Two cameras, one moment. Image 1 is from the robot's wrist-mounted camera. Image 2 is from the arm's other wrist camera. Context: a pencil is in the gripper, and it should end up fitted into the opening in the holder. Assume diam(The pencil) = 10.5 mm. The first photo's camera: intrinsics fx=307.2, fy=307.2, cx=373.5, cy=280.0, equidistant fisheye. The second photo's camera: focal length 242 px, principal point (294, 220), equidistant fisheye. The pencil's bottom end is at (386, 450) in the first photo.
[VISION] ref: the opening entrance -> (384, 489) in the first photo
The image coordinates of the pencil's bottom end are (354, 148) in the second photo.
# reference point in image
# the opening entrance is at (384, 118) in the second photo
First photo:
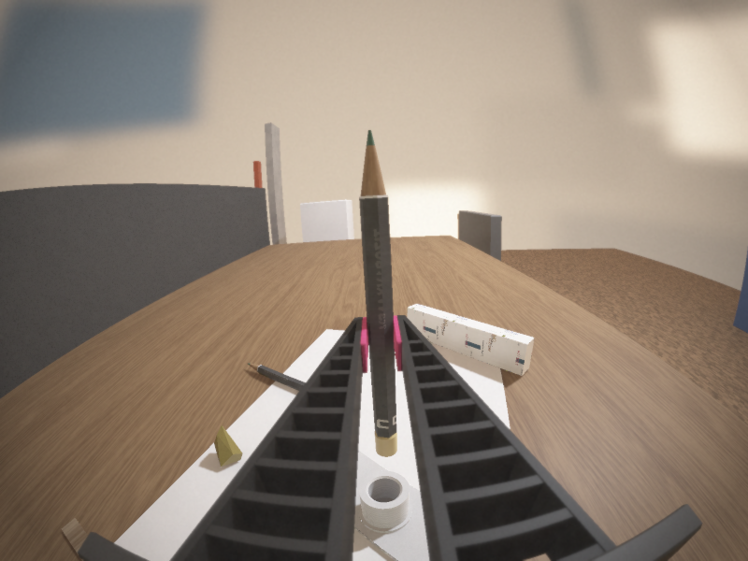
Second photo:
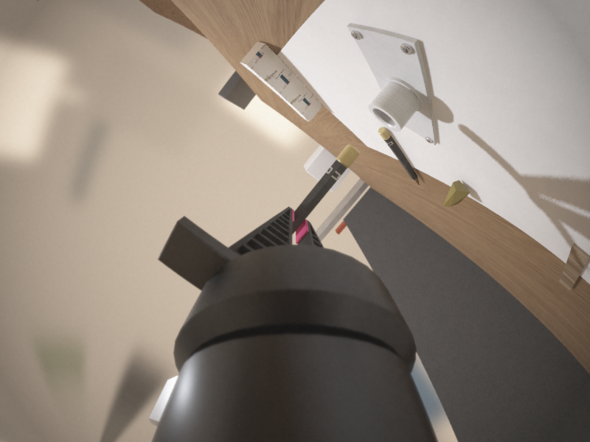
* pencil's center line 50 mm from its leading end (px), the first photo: (382, 365)
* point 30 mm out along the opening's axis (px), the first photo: (382, 453)
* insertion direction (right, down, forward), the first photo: [0.05, 0.96, 0.26]
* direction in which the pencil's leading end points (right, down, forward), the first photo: [0.05, 0.96, 0.26]
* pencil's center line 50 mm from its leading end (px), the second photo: (308, 205)
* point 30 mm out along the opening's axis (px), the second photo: (357, 151)
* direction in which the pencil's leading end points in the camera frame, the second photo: [0.61, -0.75, -0.25]
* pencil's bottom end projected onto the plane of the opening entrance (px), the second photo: (380, 116)
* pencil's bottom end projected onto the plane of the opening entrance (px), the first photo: (388, 485)
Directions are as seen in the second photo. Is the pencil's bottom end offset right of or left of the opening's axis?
left
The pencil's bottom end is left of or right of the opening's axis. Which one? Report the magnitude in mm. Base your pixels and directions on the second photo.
left, 2.7 mm
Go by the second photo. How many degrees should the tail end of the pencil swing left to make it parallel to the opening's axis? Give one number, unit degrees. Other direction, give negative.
0
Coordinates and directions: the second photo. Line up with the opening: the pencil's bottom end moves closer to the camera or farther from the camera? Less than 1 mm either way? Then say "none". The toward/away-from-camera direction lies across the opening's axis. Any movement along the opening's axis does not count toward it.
closer
